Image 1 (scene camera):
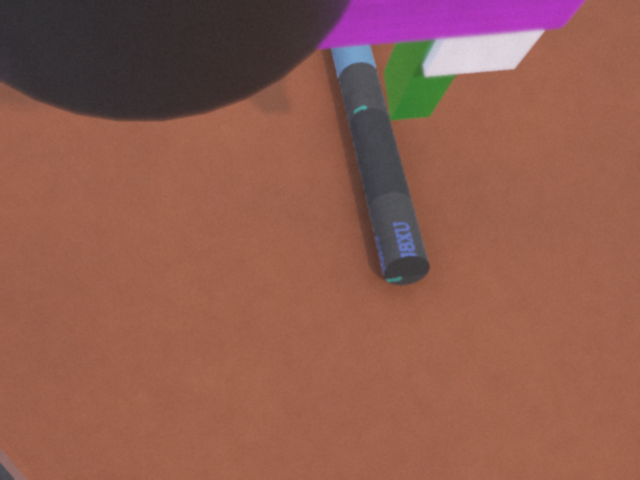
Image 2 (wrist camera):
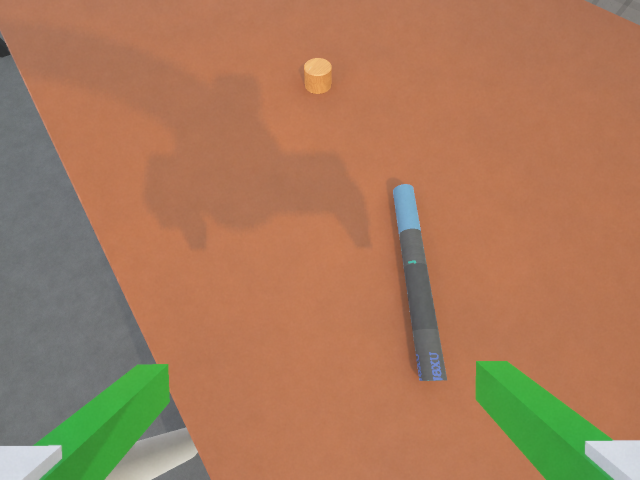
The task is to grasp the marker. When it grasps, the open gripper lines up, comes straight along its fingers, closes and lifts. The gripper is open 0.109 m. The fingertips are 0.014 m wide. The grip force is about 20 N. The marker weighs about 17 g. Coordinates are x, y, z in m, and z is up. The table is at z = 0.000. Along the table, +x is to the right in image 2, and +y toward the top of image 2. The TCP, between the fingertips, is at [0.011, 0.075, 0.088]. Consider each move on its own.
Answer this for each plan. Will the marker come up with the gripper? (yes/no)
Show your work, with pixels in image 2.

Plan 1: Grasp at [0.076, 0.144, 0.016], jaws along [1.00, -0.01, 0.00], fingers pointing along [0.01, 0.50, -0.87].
Open fingertips: [337, 270] and [498, 271]
Their height above the table: 0.016 m
Way in: clear.
The fingers overlap it by 0.004 m from their tips.
They meet a corner or a slope.
That's too steep for friction to hold.
Answer: no

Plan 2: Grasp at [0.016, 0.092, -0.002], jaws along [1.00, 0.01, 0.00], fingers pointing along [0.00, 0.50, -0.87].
Open fingertips: [247, 355] and [413, 354]
Their height above the table: -0.002 m
Way in: a finger hits the marker at [437, 379].
Answer: no

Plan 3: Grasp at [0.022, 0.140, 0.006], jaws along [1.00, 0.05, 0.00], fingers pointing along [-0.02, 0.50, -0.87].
Open fingertips: [261, 285] and [415, 277]
Their height above the table: 0.006 m
Way in: a finger hits the marker at [425, 288].
Answer: no
